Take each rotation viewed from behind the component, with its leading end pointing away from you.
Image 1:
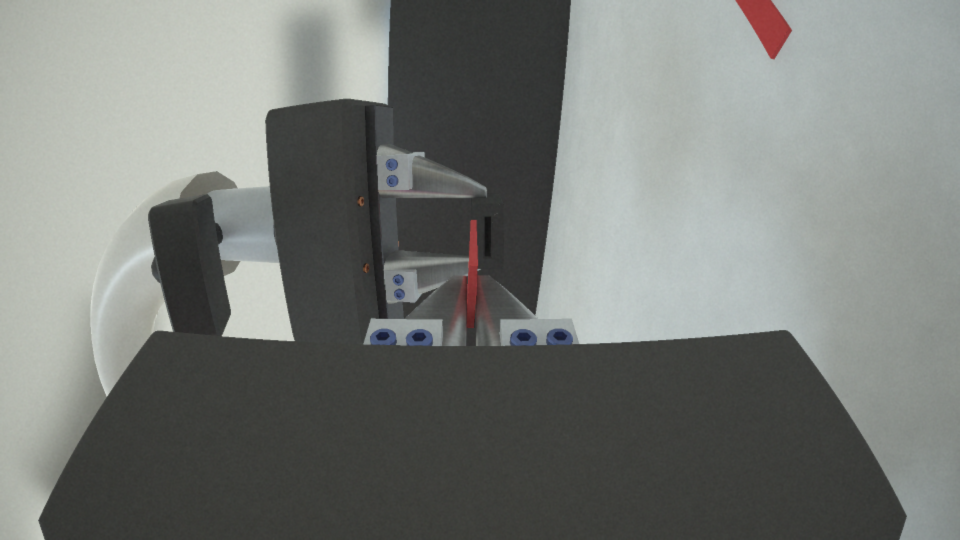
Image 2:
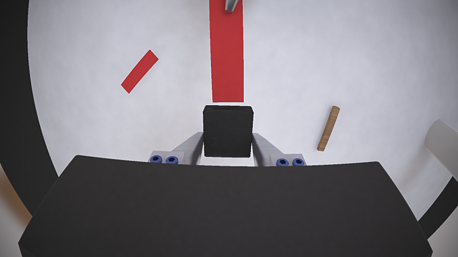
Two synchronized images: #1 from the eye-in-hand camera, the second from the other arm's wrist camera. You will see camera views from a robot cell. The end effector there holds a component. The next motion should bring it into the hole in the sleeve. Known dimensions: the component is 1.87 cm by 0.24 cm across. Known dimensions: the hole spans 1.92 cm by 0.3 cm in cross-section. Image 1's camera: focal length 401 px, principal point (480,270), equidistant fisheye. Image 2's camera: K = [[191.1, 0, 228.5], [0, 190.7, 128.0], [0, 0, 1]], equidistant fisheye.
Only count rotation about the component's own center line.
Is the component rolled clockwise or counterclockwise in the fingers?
Clockwise
